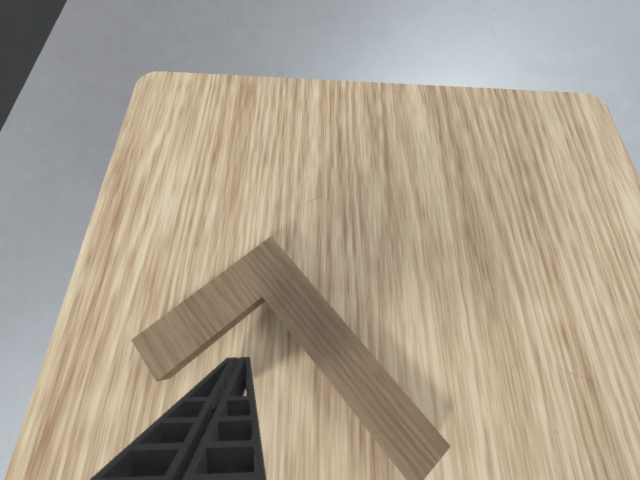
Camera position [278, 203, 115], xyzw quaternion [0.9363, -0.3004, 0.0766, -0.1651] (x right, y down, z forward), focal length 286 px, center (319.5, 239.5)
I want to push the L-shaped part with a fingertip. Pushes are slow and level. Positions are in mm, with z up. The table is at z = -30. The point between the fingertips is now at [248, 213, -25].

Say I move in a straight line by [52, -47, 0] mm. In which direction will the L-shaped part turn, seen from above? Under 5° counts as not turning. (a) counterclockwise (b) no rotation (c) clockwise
a

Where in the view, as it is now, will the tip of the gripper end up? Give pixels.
[397, 387]

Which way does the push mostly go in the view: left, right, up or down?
right

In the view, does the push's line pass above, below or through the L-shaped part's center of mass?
Below it

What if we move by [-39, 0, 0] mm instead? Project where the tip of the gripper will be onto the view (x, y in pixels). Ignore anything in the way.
[153, 433]

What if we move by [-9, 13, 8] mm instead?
[198, 358]

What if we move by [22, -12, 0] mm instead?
[295, 362]

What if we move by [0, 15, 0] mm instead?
[222, 342]
